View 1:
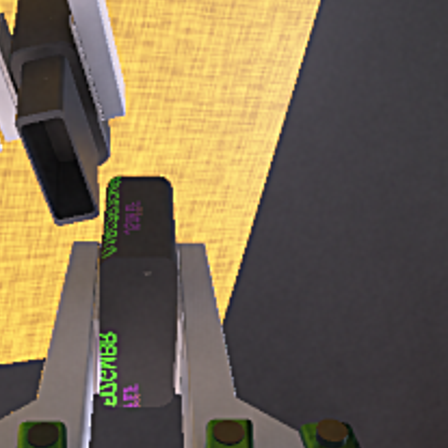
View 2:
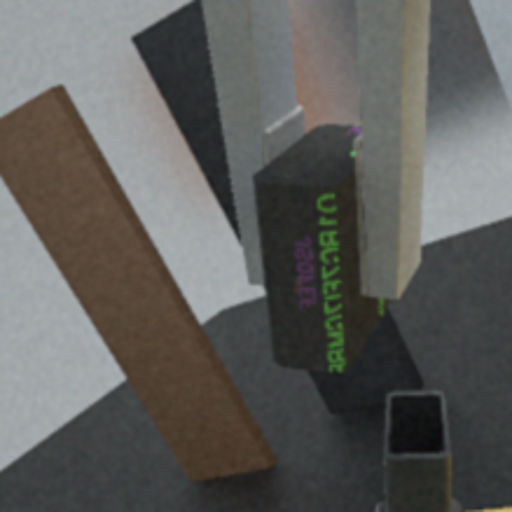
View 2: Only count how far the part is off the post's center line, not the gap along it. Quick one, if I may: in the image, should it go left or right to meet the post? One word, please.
right

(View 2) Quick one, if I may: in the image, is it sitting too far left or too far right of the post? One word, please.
left

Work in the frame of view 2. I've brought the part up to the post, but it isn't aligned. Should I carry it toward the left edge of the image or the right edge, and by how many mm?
The right edge, 13.5 mm

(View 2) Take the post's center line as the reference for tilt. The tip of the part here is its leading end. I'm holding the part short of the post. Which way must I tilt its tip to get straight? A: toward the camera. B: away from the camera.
A

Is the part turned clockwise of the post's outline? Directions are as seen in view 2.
Yes.

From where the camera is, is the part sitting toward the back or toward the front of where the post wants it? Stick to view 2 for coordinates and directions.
back

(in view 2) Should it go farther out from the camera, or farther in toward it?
Farther in toward the camera, 15.1 mm.
